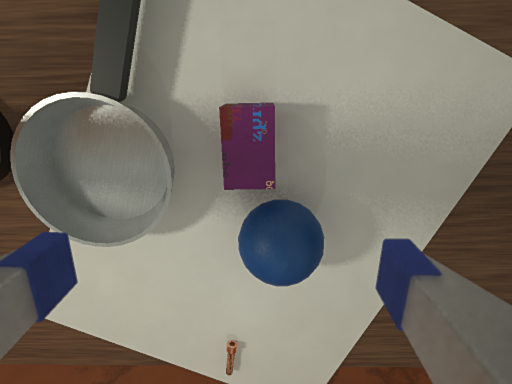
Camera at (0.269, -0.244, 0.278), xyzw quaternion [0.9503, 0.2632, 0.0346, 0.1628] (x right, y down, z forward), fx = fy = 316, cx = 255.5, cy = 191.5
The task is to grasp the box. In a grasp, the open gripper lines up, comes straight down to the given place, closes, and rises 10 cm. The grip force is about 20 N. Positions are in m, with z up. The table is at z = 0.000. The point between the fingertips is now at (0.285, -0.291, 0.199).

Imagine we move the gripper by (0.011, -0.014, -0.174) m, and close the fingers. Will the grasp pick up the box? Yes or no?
Yes

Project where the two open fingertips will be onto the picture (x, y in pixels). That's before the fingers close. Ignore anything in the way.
(199, 166) and (305, 168)

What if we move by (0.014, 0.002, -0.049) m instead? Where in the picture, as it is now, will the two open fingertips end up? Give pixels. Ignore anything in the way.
(168, 210) and (369, 214)

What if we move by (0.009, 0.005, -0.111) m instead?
(190, 166) and (332, 168)

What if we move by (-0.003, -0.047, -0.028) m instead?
(65, 303) and (277, 307)

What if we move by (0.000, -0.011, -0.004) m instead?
(68, 278) and (351, 284)

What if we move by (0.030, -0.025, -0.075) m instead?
(185, 245) and (345, 248)

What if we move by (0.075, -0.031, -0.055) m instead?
(249, 313) and (420, 317)
